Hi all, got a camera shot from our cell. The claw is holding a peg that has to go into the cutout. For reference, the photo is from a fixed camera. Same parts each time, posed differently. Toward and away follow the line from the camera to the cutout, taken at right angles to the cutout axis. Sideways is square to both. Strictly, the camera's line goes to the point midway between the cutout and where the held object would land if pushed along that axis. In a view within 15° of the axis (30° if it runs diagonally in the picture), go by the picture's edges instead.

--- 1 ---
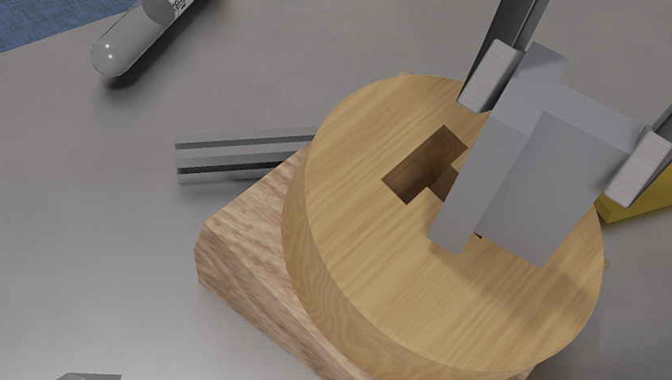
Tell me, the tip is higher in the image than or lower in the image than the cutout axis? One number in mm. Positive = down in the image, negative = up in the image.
19.5
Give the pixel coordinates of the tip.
(496, 226)

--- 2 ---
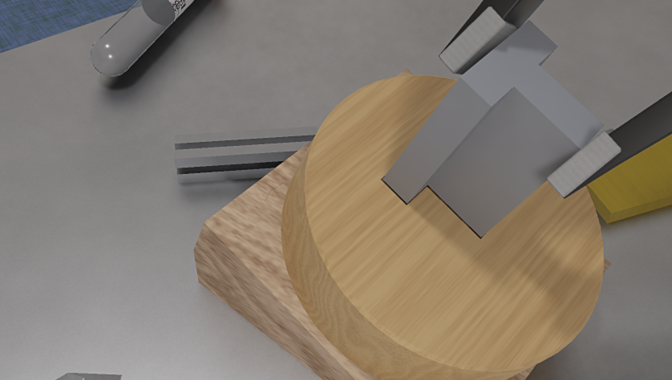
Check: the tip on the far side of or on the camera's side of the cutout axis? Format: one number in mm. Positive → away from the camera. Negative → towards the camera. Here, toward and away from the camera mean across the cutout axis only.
0.2
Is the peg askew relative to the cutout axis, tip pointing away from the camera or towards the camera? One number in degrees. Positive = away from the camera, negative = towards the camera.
0
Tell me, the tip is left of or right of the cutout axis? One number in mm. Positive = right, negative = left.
0.1
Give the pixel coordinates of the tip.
(453, 188)

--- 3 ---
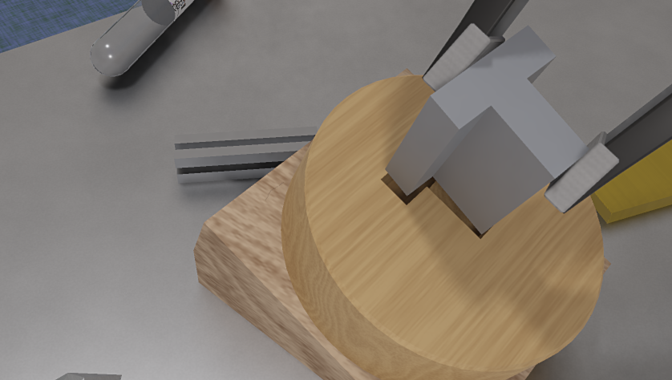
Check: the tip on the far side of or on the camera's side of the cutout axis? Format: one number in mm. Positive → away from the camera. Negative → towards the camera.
0.1
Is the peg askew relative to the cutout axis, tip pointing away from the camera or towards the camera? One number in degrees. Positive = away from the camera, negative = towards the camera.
15
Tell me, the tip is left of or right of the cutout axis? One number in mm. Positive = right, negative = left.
0.1
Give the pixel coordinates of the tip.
(460, 180)

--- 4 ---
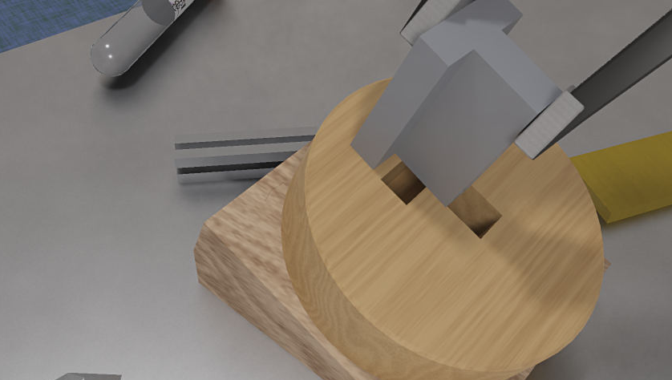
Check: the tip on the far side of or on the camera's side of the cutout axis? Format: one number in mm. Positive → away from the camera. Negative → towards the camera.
1.0
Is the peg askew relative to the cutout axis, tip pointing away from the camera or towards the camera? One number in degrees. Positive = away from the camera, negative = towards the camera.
0
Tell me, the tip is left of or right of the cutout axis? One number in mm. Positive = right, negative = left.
-15.0
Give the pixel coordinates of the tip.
(420, 158)

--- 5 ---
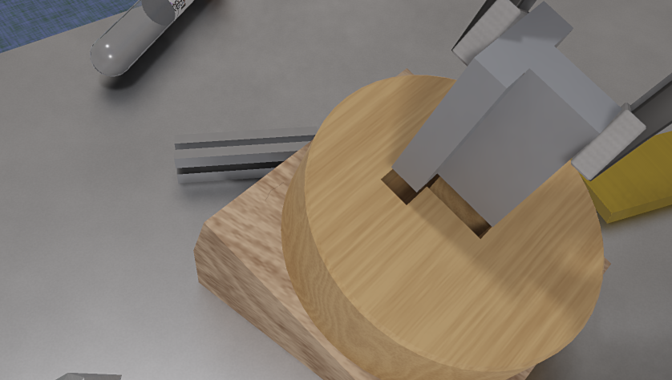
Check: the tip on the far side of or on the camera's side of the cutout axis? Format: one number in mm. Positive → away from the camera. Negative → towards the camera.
0.0
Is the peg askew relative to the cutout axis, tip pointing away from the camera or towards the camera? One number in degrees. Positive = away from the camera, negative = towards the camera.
0
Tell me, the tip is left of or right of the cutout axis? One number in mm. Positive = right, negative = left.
0.0
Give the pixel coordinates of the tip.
(463, 176)

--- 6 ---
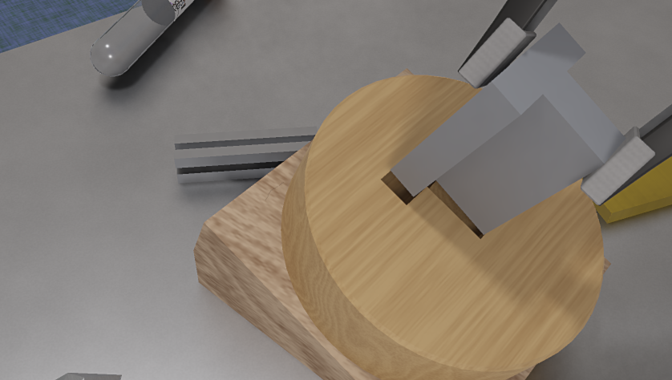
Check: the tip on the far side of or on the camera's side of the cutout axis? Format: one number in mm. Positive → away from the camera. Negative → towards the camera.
-0.1
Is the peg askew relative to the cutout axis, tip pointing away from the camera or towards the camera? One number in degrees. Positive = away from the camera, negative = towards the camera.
0
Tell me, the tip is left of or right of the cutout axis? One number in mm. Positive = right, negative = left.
0.1
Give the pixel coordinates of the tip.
(458, 182)
